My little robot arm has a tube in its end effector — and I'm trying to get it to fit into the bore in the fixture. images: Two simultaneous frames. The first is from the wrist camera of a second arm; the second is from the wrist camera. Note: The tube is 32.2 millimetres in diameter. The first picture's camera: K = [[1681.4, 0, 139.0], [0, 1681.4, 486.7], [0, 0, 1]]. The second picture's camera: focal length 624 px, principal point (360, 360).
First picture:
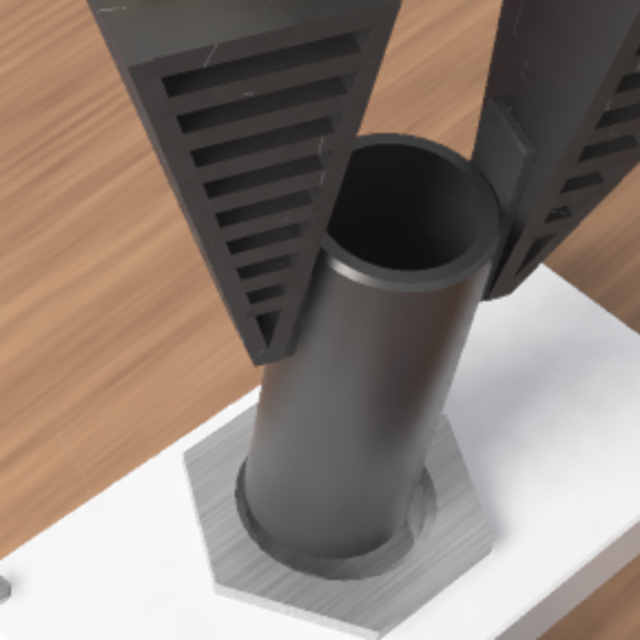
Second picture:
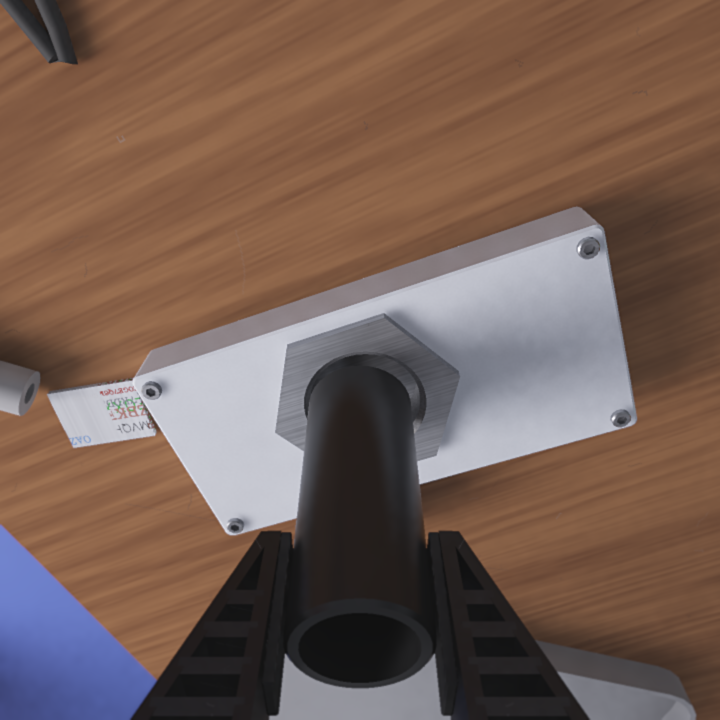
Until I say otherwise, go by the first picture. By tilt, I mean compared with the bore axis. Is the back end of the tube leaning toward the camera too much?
Yes
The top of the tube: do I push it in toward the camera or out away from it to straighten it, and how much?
Out away from the camera, 4 degrees
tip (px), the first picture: (327, 487)
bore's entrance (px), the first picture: (335, 496)
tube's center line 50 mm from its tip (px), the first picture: (367, 329)
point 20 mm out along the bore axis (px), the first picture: (347, 432)
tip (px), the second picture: (360, 407)
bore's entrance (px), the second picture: (365, 405)
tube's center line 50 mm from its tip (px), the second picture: (360, 532)
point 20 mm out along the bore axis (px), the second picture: (365, 443)
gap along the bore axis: 2.6 mm
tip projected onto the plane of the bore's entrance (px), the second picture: (360, 403)
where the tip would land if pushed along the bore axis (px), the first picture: (326, 495)
